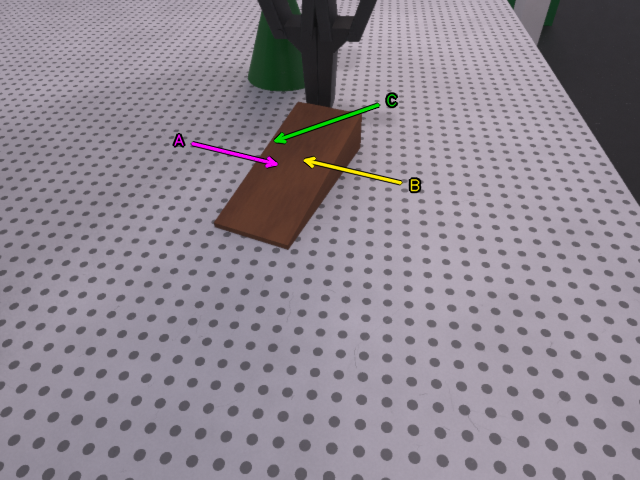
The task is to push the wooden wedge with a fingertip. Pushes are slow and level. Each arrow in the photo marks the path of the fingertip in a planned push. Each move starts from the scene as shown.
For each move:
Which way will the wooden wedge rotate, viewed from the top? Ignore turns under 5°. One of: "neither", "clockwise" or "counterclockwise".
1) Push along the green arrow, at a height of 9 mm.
counterclockwise
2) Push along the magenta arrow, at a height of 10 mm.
counterclockwise
